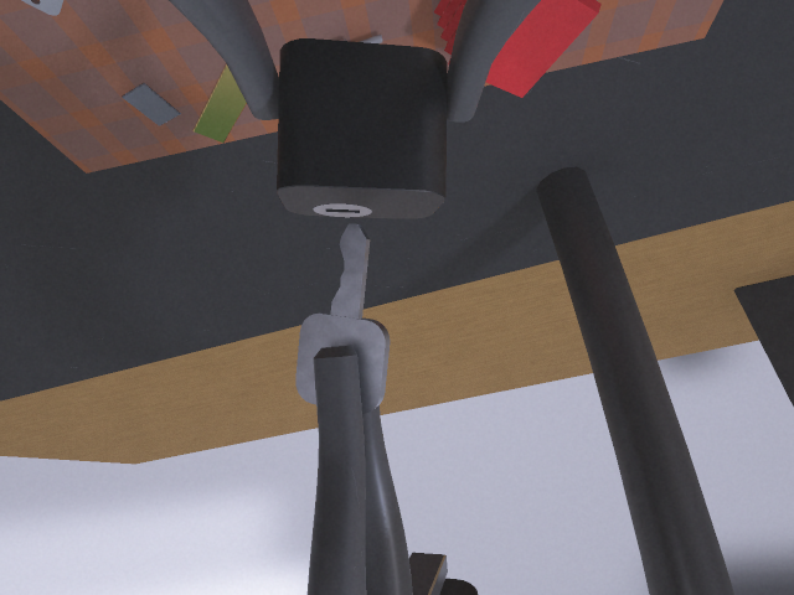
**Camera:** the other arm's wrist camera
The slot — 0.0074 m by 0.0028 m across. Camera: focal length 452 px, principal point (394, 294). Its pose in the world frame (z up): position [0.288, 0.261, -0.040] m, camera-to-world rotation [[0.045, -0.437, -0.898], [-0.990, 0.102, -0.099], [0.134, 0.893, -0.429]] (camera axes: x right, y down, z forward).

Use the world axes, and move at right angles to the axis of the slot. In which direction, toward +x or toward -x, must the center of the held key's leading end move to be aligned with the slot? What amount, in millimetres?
0 mm

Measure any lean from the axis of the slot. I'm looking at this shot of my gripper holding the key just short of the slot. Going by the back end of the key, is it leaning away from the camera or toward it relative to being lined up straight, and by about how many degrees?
Away from the camera, 7°

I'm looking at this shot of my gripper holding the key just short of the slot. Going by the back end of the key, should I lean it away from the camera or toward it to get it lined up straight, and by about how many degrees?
Toward the camera, 7°

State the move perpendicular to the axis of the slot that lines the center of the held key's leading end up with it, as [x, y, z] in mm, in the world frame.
[-0.4, 2.8, -0.5]

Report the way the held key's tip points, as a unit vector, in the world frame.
[0.49, -0.20, -0.85]

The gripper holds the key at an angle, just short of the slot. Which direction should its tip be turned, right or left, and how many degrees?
Left, 5 degrees

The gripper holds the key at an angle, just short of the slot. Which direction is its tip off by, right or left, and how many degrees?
Right, 5 degrees

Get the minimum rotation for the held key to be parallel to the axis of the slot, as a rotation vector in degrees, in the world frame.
[5, 6, 1]

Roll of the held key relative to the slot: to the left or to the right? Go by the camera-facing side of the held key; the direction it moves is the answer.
left
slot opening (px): (342, 210)
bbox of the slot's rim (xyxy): [325, 208, 359, 212]
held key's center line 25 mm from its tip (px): (344, 337)
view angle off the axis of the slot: 77°
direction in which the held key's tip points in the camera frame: [0.10, -0.99, -0.06]
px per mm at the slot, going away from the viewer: 1.0
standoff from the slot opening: 3 mm
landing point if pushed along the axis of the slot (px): (355, 210)
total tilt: 8°
